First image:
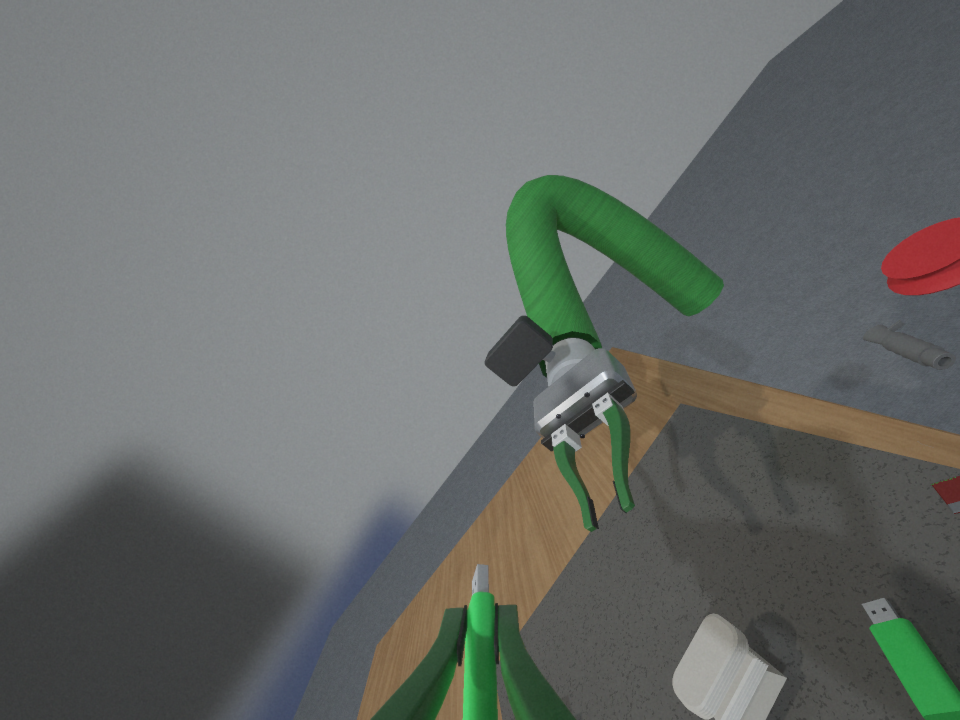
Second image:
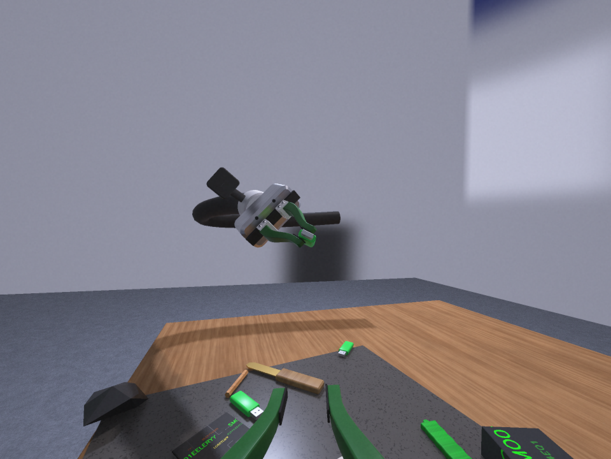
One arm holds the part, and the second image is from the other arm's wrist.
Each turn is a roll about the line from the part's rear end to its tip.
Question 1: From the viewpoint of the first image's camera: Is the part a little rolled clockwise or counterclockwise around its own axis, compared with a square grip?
Clockwise
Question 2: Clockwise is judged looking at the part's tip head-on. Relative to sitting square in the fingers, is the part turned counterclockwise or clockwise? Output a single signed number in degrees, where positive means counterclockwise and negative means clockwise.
16
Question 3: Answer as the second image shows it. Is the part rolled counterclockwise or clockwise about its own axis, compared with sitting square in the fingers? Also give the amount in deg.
Counterclockwise, 16°
